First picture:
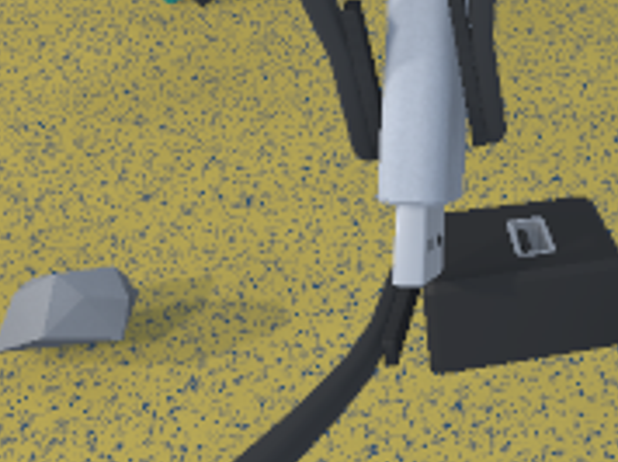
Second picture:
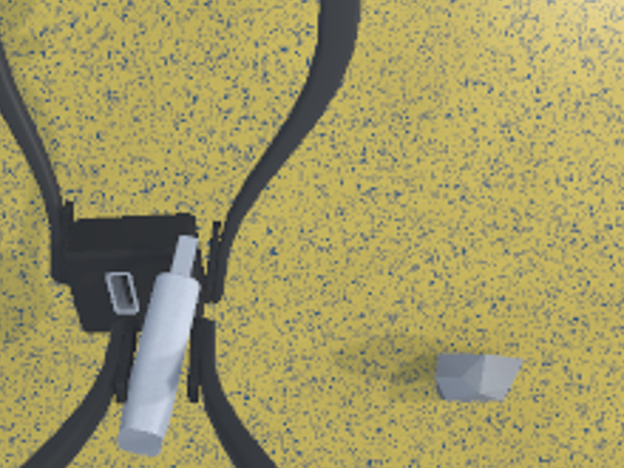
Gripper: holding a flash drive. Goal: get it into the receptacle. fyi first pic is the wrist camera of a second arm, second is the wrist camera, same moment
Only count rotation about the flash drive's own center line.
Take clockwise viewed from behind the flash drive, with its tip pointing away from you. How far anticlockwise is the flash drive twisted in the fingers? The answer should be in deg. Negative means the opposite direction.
-9
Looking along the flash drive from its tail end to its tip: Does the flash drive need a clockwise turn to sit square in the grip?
no
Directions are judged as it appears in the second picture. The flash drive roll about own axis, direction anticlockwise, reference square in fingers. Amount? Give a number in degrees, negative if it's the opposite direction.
-9
